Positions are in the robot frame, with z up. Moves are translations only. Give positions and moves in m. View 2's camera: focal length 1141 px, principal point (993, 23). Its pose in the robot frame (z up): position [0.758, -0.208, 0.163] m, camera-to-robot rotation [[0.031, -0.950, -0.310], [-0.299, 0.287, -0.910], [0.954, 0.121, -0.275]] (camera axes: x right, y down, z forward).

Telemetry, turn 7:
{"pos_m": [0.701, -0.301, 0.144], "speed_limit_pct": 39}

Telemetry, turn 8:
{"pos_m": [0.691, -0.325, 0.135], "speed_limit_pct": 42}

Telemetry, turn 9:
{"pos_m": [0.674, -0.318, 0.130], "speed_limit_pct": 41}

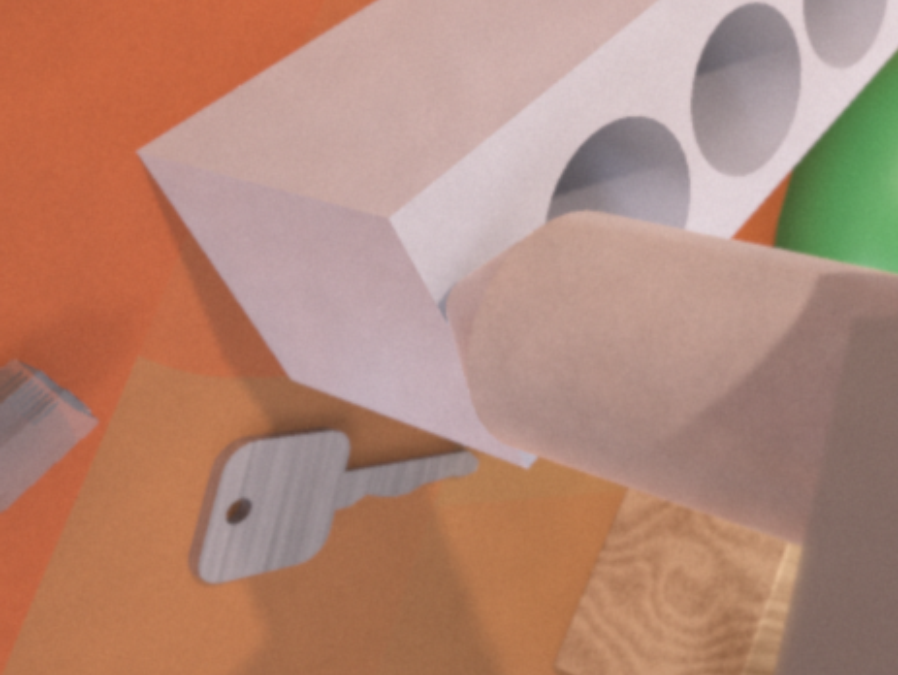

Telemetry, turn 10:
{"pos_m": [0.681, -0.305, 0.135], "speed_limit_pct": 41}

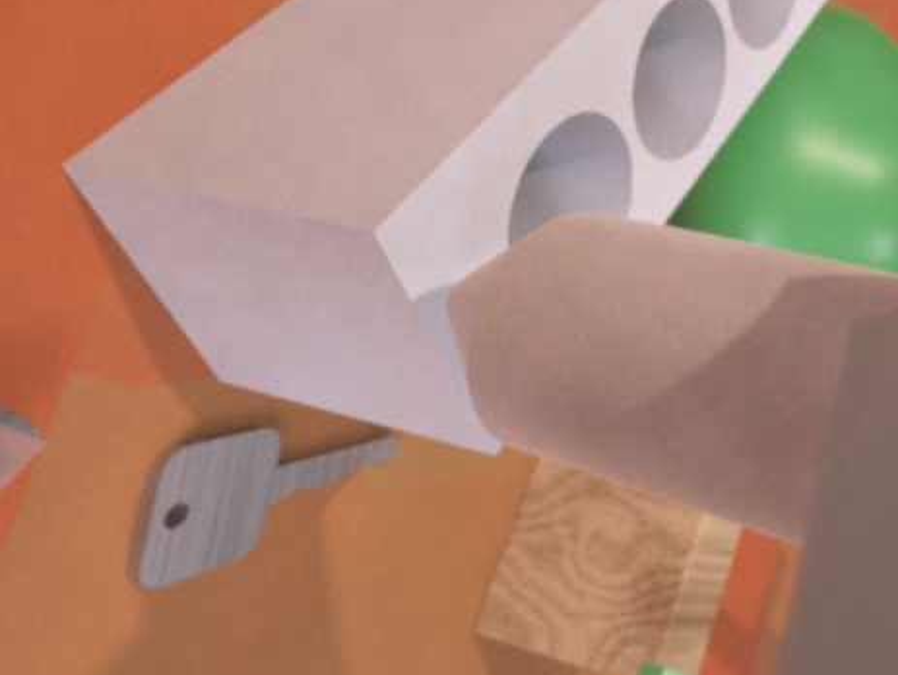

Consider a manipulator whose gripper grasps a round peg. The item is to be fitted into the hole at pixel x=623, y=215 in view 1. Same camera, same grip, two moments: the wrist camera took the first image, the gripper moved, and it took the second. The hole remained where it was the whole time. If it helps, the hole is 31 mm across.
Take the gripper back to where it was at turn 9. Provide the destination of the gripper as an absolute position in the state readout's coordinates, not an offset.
[0.674, -0.318, 0.130]
